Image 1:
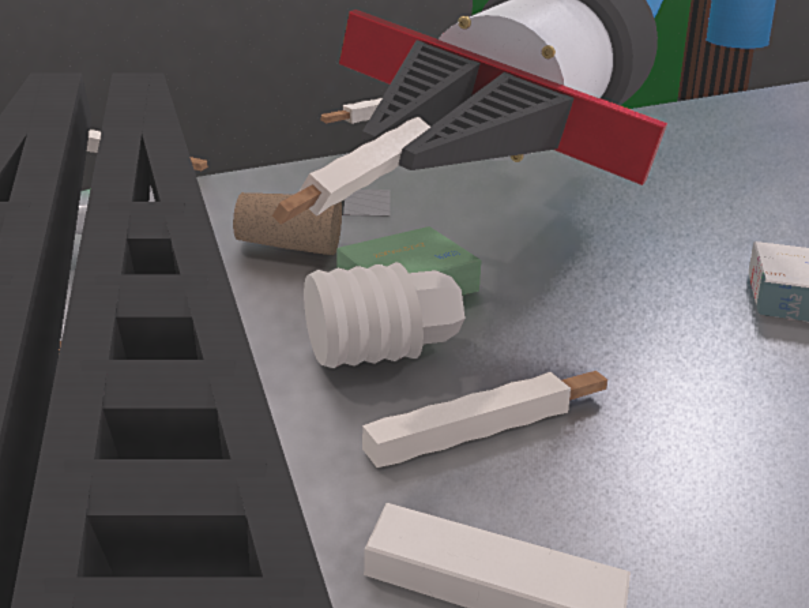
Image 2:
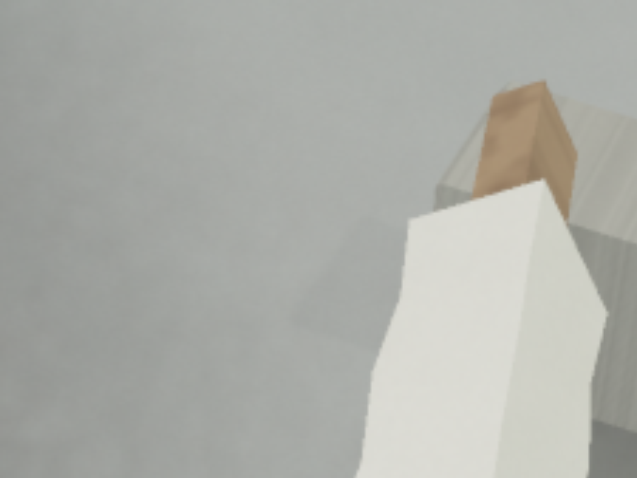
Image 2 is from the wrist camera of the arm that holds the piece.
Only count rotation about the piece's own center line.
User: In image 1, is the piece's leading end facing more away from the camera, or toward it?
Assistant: Toward
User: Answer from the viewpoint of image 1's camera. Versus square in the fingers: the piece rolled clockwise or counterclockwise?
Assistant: Clockwise
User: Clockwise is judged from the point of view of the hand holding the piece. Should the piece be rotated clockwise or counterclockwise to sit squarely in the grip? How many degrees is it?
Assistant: 19° clockwise
